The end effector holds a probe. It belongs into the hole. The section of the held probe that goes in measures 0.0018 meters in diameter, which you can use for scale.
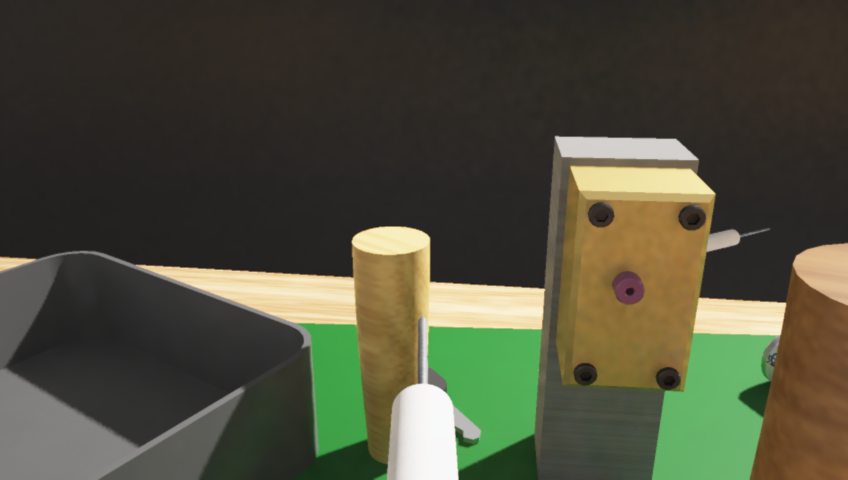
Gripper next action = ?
Tilt the probe's back end 6° left, pivoting on its tip. Move the probe 48 mm right and 14 mm away from the camera. Then guide it straight in.
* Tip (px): (422, 315)
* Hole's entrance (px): (630, 292)
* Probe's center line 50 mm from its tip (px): (422, 462)
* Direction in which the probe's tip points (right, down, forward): [0.00, -0.34, 0.94]
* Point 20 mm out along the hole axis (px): (645, 329)
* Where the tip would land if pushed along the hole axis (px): (434, 261)
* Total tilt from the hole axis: 6°
